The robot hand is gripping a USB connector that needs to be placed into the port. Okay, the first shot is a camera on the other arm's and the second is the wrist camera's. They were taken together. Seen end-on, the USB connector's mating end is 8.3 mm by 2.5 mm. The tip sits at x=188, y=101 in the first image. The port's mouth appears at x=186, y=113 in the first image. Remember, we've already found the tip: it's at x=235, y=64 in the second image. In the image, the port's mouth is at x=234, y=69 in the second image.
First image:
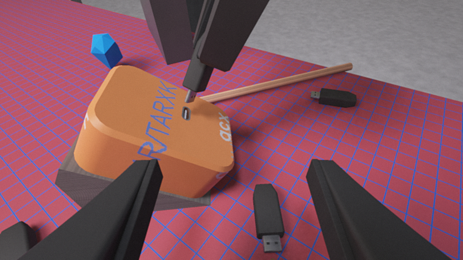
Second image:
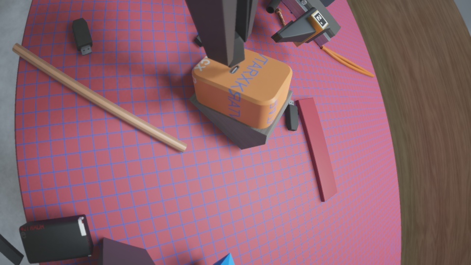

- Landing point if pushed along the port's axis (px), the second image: x=235, y=71
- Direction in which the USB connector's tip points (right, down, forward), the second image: [0.07, 0.21, 0.97]
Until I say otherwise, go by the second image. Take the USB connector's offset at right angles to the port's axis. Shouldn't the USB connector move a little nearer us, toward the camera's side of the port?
No
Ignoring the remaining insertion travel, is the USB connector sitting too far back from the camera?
No.
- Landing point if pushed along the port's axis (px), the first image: x=183, y=109
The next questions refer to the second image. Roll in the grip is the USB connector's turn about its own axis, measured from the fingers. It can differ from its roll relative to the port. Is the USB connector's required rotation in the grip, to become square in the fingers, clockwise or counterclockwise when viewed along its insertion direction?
Counterclockwise
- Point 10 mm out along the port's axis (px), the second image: x=234, y=58
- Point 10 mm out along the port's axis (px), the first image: x=195, y=99
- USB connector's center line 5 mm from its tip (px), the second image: x=234, y=61
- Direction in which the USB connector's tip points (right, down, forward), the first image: [-0.40, 0.86, 0.31]
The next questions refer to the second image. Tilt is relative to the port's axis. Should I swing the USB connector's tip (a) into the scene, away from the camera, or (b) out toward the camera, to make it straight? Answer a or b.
b
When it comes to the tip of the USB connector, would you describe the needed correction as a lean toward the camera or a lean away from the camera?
Toward
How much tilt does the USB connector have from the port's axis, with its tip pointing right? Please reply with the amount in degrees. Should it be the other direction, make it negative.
4
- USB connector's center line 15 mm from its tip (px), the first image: x=199, y=72
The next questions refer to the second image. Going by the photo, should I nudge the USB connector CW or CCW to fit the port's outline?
Nudge it 30° CCW.
